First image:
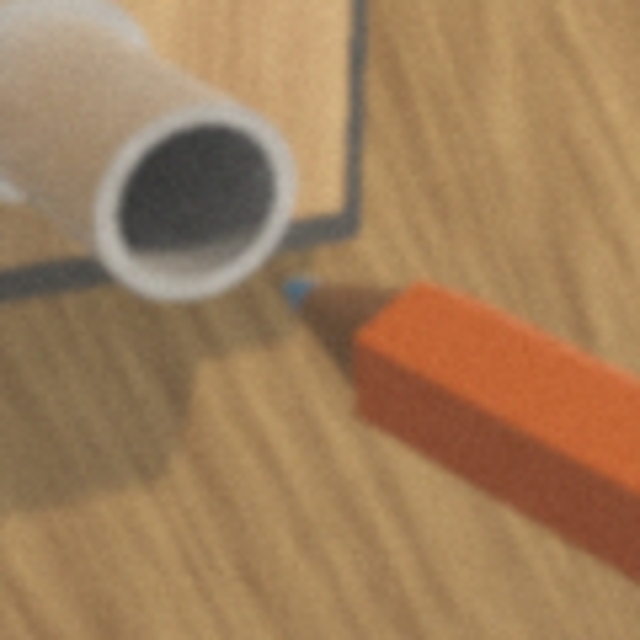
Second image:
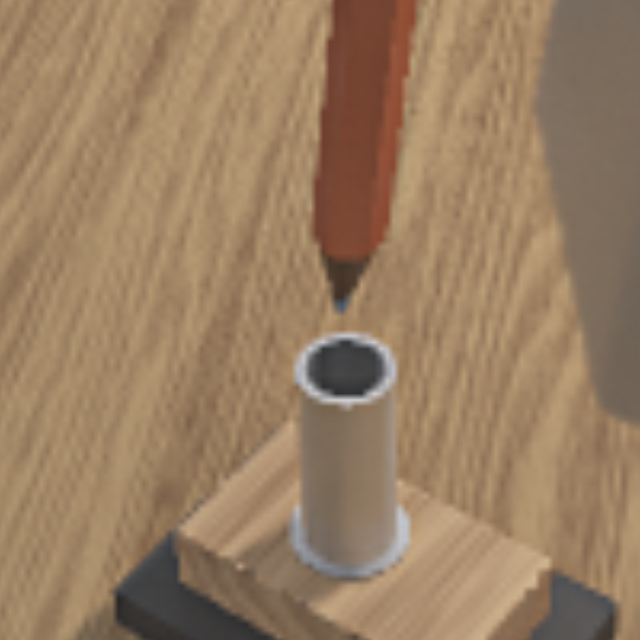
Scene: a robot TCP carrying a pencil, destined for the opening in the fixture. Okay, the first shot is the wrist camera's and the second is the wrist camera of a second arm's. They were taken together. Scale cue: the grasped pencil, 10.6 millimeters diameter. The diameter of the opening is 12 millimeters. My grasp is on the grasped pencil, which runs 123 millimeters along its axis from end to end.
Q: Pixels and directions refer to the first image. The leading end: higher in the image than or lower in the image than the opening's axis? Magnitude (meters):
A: 0.0027 m lower

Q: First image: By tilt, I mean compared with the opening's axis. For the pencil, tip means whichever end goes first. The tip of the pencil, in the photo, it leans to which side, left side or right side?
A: left
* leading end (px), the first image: (289, 287)
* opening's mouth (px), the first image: (198, 201)
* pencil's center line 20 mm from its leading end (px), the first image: (454, 377)
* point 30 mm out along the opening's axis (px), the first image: (376, 325)
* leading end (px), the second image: (339, 311)
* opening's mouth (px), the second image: (345, 368)
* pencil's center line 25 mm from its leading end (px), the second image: (353, 187)
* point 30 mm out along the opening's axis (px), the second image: (342, 213)
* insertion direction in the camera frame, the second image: [0.08, 0.78, 0.62]
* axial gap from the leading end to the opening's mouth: 0.0140 m
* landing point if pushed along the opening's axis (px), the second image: (341, 382)
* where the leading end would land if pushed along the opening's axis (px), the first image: (212, 232)

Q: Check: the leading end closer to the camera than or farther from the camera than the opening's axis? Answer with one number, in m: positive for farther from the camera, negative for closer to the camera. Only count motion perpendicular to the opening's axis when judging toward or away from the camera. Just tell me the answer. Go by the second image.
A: -0.0028

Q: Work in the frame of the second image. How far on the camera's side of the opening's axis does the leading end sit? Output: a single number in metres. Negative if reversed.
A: 0.0028
